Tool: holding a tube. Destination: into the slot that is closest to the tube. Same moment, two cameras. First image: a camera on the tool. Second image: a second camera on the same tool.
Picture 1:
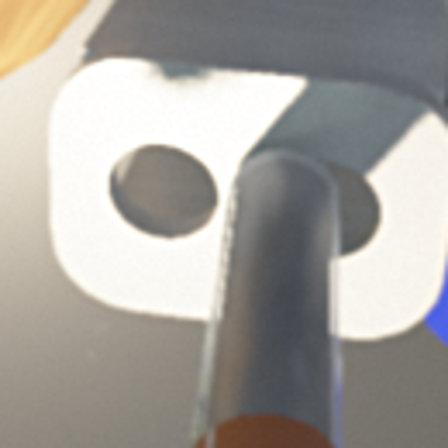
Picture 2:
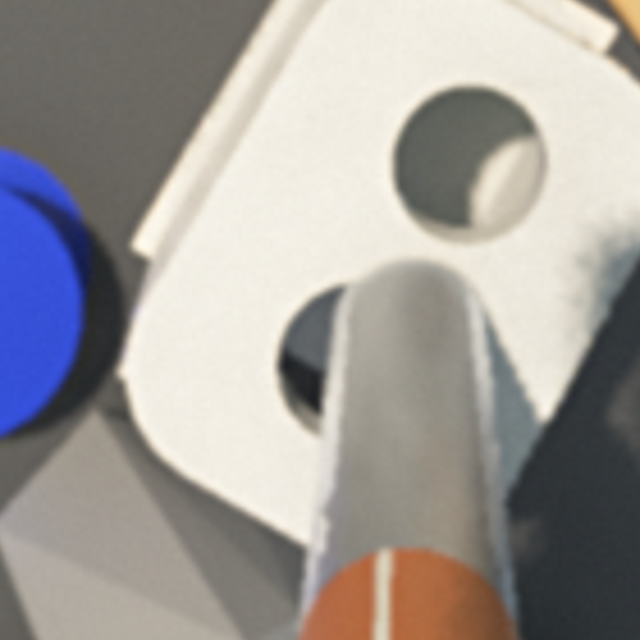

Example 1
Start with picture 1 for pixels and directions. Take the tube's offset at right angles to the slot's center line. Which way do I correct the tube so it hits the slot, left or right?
right
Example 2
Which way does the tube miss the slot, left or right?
left
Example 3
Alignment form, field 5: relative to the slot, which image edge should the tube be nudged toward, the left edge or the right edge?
Right edge
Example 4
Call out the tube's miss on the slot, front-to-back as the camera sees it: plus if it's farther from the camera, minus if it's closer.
-2.5 mm
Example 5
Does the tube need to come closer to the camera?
No.
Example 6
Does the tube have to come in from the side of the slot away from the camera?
No
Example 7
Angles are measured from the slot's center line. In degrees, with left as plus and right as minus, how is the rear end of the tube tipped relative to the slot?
-5°
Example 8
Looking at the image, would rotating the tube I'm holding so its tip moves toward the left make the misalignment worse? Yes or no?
Yes
